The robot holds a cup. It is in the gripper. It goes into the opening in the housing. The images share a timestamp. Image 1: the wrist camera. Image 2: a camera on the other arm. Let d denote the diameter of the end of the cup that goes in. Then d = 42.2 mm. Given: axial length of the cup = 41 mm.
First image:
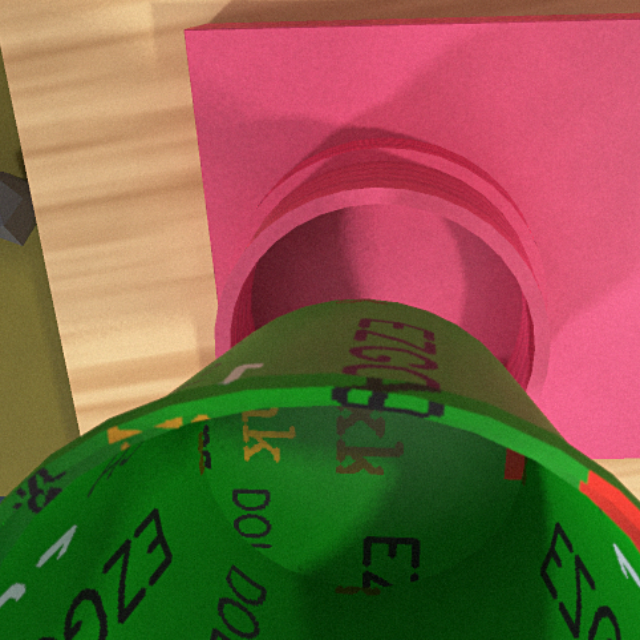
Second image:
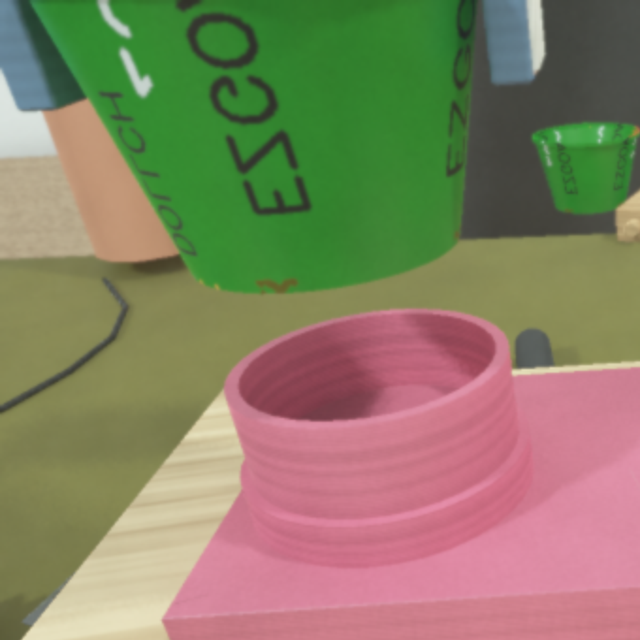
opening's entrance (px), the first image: (382, 352)
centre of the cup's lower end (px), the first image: (364, 454)
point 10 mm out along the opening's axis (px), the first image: (379, 383)
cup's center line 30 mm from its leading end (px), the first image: (343, 631)
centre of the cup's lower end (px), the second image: (330, 248)
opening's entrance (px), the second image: (370, 360)
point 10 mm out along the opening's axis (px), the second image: (359, 308)
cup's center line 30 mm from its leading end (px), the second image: (284, 46)
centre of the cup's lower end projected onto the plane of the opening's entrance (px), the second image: (358, 369)
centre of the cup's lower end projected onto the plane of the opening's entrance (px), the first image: (374, 374)
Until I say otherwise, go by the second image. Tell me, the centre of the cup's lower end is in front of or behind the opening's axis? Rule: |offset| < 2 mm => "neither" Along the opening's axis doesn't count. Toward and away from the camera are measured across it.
in front
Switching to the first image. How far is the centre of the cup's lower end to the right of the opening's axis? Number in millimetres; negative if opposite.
-0.9
